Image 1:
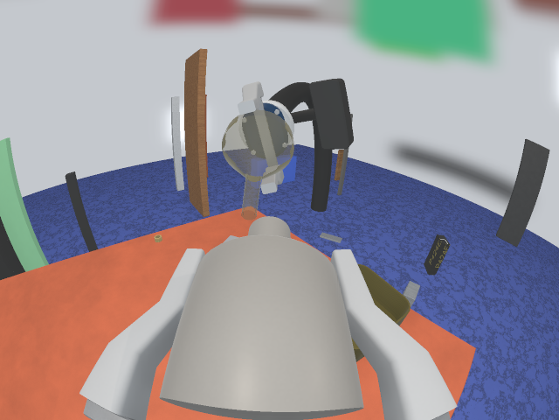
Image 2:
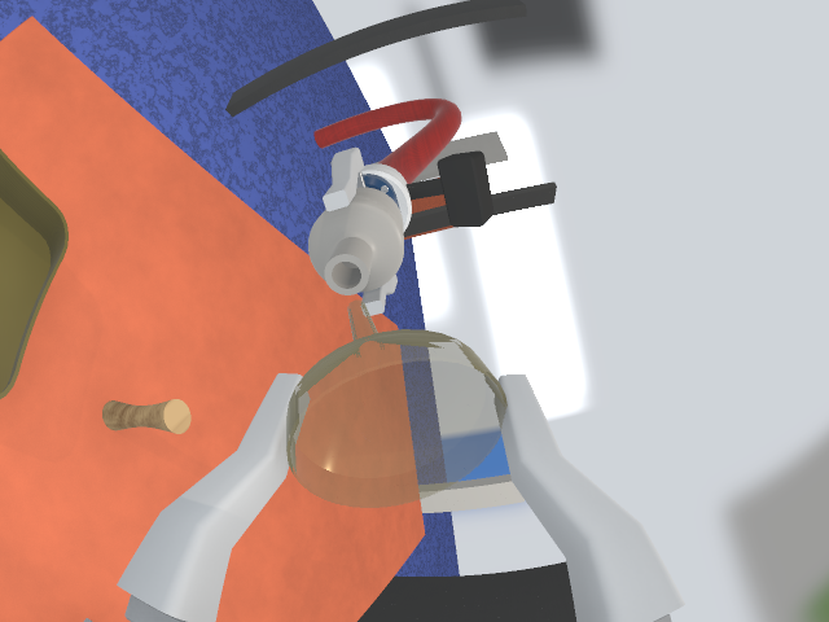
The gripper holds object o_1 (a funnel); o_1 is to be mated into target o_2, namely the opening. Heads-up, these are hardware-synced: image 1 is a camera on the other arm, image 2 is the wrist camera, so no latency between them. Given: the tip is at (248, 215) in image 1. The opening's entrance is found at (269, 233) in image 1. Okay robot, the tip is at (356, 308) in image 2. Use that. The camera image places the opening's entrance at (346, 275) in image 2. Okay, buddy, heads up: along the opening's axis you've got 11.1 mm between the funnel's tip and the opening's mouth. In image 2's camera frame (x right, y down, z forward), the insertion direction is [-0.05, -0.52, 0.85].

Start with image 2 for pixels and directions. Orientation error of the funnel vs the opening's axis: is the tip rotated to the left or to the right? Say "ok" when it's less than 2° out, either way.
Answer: left
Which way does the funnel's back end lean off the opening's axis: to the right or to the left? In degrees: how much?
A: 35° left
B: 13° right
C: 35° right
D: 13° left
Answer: B
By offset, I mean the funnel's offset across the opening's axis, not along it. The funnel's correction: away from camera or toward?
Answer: Toward the camera.
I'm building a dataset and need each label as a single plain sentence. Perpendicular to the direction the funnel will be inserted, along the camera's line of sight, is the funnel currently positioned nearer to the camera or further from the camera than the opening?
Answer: It is positioned further from the camera.
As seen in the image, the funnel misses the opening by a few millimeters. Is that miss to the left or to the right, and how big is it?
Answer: To the right, 7.8 mm
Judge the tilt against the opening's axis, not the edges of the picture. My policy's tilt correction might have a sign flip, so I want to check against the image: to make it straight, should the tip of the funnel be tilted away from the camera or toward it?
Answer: The tip should be tilted toward the camera.
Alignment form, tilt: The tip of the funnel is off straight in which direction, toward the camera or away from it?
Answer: The tip is off straight by 8° away from the camera.
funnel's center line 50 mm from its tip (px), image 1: (256, 158)
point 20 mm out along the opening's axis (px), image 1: (270, 209)
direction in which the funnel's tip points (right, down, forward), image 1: [0.01, 0.74, -0.68]
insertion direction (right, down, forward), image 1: [0.00, 0.54, -0.84]
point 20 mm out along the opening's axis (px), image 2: (338, 298)
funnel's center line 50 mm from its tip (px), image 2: (382, 388)
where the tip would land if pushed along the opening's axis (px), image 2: (359, 295)
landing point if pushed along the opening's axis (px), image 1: (246, 229)
